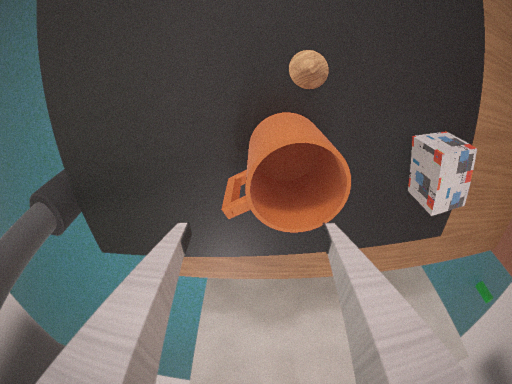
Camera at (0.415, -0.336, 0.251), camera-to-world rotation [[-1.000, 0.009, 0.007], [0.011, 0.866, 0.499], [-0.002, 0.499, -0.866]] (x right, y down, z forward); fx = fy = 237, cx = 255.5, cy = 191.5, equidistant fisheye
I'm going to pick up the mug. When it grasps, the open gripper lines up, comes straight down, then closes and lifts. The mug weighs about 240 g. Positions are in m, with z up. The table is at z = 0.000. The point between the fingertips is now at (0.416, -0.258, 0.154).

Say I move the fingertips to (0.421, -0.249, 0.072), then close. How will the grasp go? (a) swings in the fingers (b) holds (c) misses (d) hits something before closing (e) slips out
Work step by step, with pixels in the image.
Open fingertips: (208, 176) and (291, 176)
Their height above the table: 0.072 m
Way in: clear.
The fingers overlap it by 0.022 m from their tips.
Width at the pads: 0.003 m
Once gripped, the pads press on it head-on.
Weight: about 240 g
Center of mass: (285, 165), 0.035 m horizontally from the middle of where it's gripped
The pads can hold that.
Answer: b
